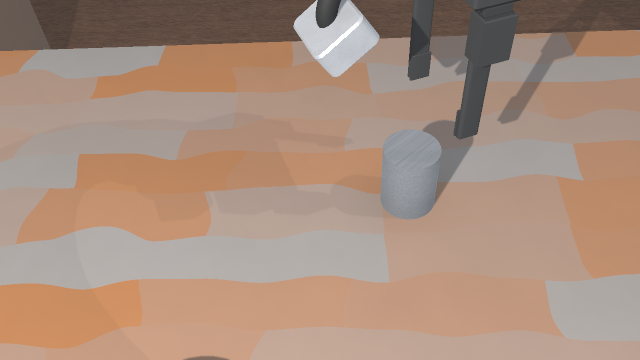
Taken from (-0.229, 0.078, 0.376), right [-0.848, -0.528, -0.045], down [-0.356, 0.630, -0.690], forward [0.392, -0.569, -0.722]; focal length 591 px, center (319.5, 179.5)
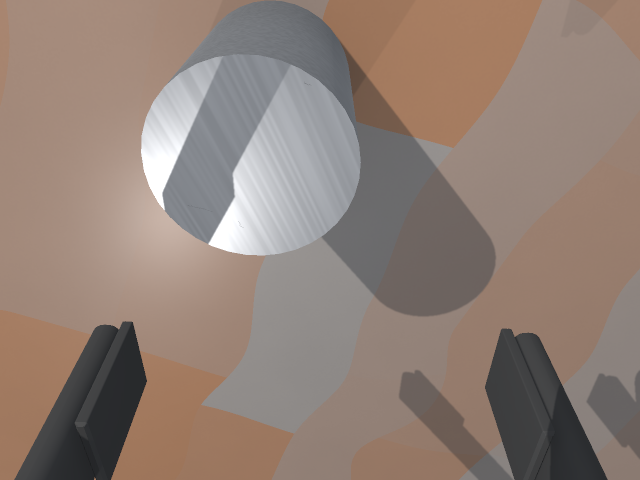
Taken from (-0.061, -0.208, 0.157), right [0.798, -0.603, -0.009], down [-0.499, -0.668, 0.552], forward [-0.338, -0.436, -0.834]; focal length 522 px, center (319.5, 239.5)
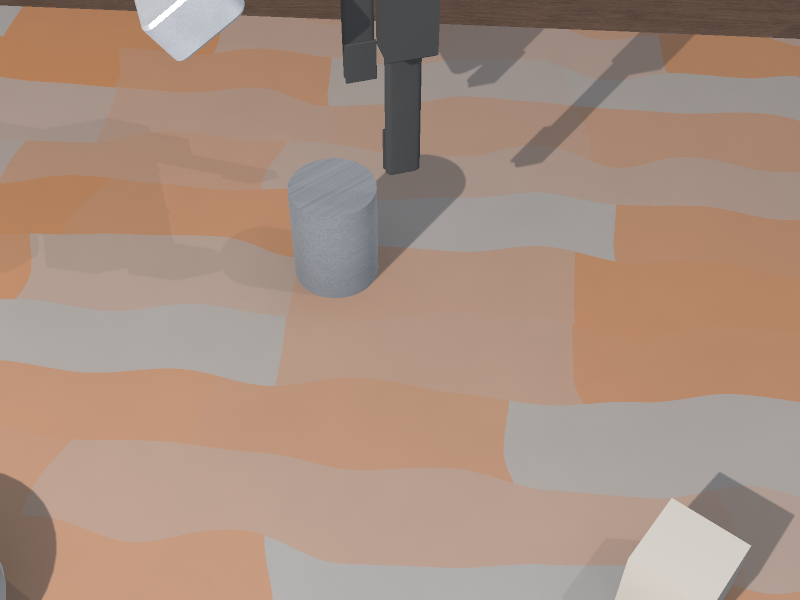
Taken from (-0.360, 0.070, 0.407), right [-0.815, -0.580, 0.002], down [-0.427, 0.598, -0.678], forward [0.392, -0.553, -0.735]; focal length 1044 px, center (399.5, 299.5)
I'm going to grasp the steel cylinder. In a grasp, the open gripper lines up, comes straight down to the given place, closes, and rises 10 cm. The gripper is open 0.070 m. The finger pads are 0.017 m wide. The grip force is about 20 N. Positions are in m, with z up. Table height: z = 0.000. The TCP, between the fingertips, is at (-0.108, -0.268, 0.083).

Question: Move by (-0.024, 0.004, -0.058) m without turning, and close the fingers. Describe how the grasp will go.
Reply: The fingers miss it, and close on air.

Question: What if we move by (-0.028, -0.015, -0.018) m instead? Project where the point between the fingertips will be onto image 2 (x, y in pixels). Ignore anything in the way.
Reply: (268, 382)

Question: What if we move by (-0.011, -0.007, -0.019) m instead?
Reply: (298, 333)

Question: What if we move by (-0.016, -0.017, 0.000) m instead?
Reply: (306, 428)

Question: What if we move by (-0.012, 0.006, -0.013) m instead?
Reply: (256, 318)

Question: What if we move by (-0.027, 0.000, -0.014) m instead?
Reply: (227, 359)

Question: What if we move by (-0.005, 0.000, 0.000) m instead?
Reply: (298, 364)
